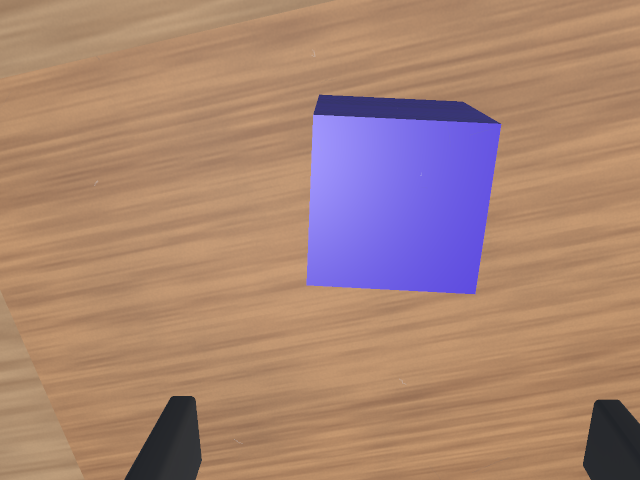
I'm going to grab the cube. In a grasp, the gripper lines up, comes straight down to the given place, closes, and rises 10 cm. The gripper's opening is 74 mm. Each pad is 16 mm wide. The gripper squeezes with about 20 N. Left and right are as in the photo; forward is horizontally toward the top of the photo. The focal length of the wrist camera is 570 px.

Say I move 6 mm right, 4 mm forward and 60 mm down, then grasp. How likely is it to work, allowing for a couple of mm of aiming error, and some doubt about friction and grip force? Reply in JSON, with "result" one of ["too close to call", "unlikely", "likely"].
{"result": "too close to call"}

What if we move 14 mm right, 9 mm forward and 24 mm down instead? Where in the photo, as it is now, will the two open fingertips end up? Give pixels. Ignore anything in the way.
(282, 329) and (614, 330)

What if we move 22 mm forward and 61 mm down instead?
(243, 221) and (509, 220)

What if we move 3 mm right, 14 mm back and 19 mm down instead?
(233, 425) and (557, 429)

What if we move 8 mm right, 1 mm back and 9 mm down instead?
(245, 406) and (606, 409)

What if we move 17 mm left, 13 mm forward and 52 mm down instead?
(176, 262) and (451, 263)

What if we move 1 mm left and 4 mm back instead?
(193, 447) and (577, 452)
